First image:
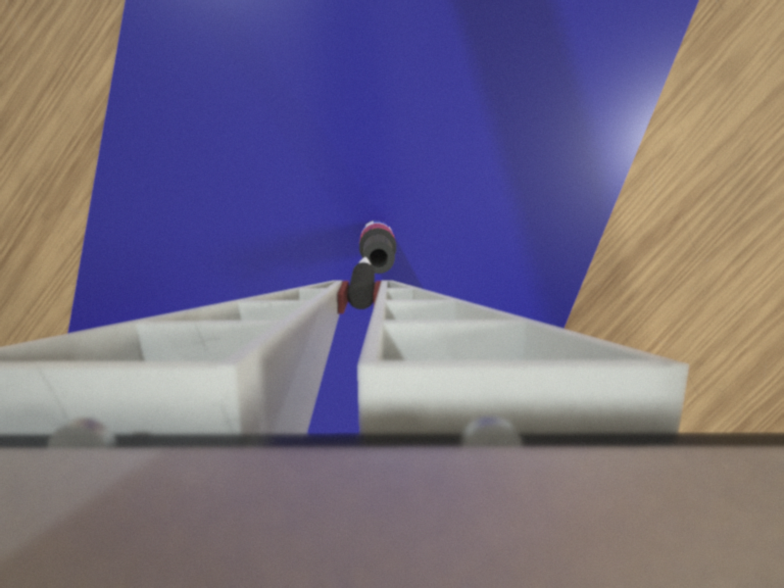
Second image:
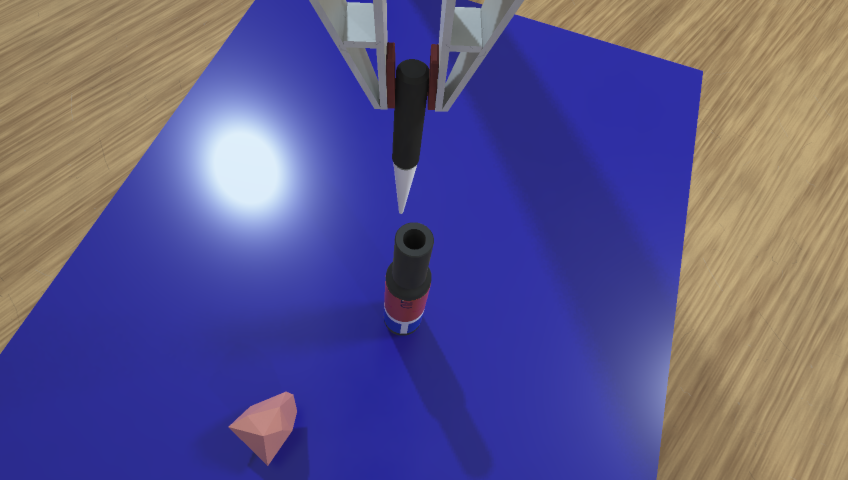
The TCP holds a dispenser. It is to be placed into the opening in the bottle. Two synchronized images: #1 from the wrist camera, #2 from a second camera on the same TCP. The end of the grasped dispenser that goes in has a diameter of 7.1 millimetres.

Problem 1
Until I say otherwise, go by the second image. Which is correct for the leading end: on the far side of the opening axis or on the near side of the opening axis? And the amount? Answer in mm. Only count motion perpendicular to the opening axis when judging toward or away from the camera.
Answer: 2 mm to the far side
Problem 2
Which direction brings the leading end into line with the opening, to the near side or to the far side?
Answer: Near side
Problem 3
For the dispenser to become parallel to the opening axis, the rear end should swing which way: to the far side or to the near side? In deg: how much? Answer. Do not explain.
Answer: 0°
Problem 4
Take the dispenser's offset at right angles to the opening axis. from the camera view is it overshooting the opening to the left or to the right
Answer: to the left
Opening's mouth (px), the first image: [378, 258]
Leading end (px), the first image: [365, 258]
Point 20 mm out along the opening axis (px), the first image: [379, 265]
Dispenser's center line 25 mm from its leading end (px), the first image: [364, 270]
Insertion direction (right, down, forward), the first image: [-0.04, -0.23, 0.97]
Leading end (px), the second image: [401, 212]
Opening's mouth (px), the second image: [414, 239]
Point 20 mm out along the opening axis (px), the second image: [418, 211]
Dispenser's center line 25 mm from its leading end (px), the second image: [404, 170]
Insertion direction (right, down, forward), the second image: [-0.08, 0.44, 0.89]
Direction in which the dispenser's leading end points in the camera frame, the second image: [-0.08, 0.44, 0.89]
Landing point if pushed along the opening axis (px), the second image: [399, 233]
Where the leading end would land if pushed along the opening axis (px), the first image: [365, 253]
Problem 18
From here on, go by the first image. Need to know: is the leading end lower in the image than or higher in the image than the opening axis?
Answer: Higher
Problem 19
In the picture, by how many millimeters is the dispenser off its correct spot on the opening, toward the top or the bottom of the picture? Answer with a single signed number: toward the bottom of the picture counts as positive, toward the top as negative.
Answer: -2 mm
